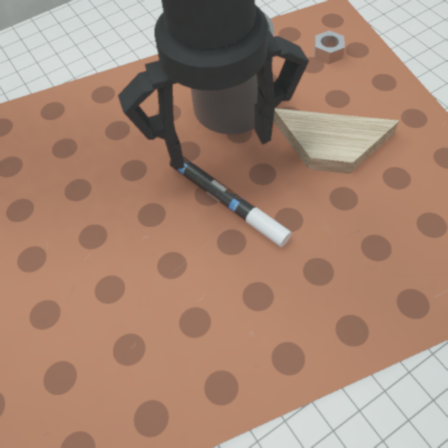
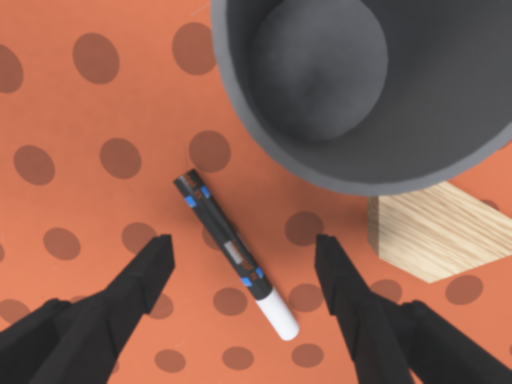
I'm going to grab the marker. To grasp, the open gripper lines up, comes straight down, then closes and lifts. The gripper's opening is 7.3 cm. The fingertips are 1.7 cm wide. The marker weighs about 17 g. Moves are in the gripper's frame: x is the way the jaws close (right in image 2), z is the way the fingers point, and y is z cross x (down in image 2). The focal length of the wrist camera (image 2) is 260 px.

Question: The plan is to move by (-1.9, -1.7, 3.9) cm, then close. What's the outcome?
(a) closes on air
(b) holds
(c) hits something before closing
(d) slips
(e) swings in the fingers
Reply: b

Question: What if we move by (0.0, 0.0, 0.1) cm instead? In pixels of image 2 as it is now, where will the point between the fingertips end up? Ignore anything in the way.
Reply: (244, 250)
